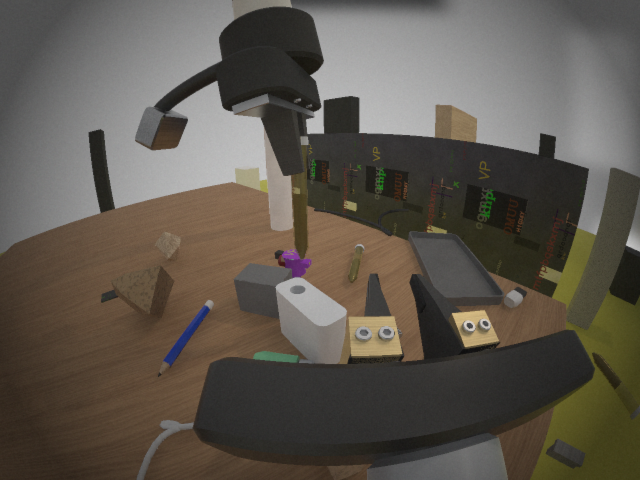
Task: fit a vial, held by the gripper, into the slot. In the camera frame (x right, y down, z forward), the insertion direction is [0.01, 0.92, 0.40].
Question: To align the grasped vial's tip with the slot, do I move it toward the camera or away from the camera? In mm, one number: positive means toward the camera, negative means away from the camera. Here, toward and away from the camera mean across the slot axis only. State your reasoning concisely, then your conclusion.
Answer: Tip at (302, 259), slot at (297, 289)
Gap along the axis ≈ 25.3 mm
Pushed straight in, it lands at (303, 284)
Its miss has a component of 5.0 px away from the camera
Scale that way ≈ 0.63 px/mm
Offset = 5.0 / 0.63 = 7.9 mm
=> +7.9
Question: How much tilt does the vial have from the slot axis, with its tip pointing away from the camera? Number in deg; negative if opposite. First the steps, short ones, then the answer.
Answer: If it were straight, the vial would be seen about 62° from end-on
It's seen about 64° from end-on
Its upper end leans 64 - 62 = 2° away from the camera, so its tip points toward the camera
=> -2
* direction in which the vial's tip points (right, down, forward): [0.01, 0.93, 0.37]
